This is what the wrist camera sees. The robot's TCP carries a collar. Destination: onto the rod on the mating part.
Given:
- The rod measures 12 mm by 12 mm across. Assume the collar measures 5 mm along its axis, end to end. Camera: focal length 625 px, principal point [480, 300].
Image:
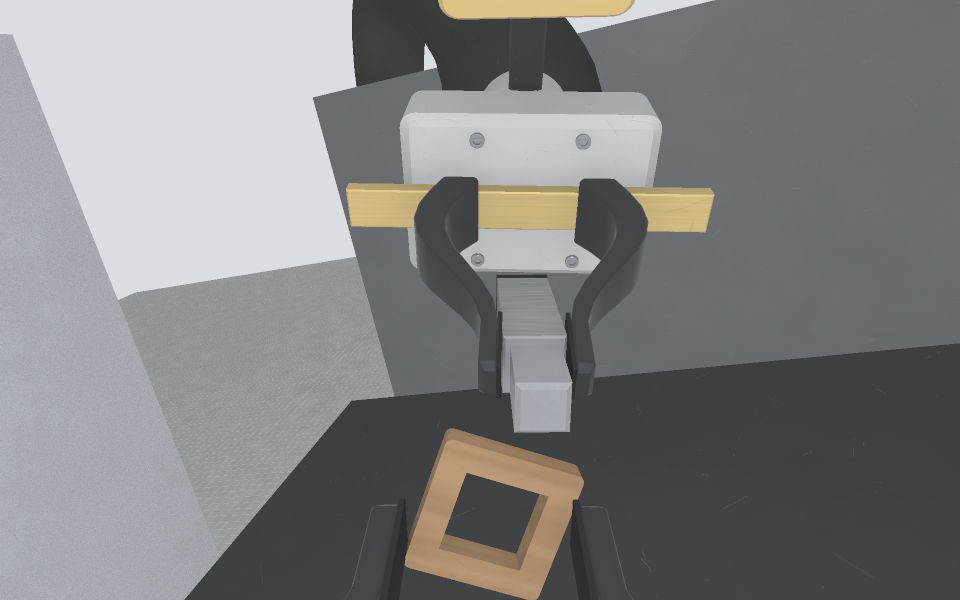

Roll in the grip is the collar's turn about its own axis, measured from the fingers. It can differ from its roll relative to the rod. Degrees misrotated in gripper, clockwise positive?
+19°
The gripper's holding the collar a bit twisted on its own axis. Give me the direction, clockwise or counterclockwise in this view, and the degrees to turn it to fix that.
Counterclockwise, 19°
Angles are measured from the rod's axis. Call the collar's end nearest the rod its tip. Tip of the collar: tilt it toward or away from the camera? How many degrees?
Toward, 8°
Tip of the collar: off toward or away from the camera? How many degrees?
Away, 8°
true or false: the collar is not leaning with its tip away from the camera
false
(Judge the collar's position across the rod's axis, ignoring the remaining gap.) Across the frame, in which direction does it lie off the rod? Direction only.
left
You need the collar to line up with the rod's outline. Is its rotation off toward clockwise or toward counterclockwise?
It's off toward clockwise.
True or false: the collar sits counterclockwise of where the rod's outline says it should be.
False.
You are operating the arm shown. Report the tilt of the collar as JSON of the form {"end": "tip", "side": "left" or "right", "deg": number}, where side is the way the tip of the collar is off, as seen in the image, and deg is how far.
{"end": "tip", "side": "left", "deg": 4}
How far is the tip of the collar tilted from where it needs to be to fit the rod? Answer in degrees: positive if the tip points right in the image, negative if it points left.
-4°
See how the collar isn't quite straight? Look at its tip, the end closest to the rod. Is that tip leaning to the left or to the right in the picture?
Left
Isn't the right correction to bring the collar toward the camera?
Yes
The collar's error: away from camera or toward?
Away from the camera.
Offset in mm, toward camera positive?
-2.1 mm
